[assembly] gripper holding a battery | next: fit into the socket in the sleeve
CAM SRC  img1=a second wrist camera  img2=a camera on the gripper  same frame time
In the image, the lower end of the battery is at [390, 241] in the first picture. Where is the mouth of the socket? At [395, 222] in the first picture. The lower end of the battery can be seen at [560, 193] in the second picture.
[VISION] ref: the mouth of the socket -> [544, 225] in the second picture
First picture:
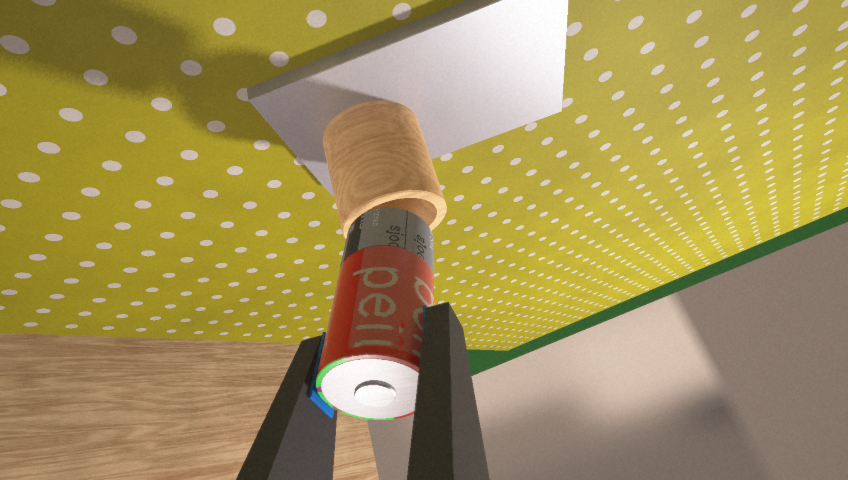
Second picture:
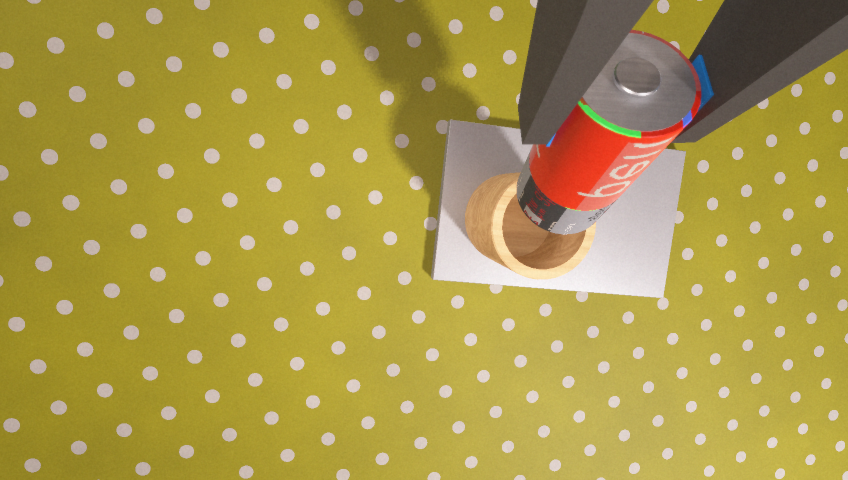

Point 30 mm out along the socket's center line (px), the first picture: [419, 306]
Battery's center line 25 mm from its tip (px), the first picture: [384, 304]
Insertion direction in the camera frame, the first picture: [-0.26, -0.86, 0.43]
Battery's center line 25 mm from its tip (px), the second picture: [590, 148]
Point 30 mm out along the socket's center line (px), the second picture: [590, 234]
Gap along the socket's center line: 0.0111 m
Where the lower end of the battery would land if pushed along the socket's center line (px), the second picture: [545, 193]
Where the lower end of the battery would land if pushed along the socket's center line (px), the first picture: [382, 210]
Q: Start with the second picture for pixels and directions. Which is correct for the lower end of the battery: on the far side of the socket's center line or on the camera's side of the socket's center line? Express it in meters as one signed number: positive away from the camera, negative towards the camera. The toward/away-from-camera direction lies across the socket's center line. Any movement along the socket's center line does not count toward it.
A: -0.0014
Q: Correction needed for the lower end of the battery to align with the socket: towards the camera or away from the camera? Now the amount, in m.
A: 0.0014 m away
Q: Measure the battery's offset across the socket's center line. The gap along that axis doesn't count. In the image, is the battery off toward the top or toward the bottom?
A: Top
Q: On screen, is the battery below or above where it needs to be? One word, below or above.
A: above
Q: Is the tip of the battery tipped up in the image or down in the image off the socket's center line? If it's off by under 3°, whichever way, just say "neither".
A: Down
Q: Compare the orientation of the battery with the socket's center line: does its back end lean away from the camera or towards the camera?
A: Towards
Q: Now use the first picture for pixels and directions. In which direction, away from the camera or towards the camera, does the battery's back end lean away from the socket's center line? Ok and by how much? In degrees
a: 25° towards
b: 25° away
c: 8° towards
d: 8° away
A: a
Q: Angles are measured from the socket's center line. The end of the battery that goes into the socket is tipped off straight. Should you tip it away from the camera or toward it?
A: toward
